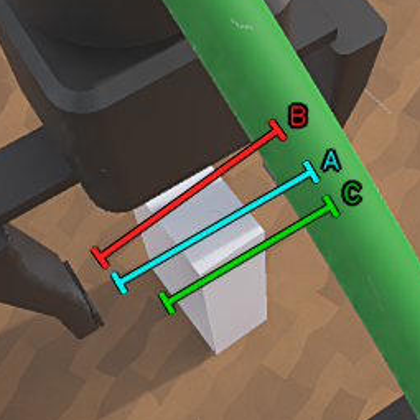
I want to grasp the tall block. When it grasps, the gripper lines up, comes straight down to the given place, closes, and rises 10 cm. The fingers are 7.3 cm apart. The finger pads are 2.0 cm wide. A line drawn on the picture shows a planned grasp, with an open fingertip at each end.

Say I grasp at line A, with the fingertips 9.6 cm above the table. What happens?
The fingers miss it, and close on air.
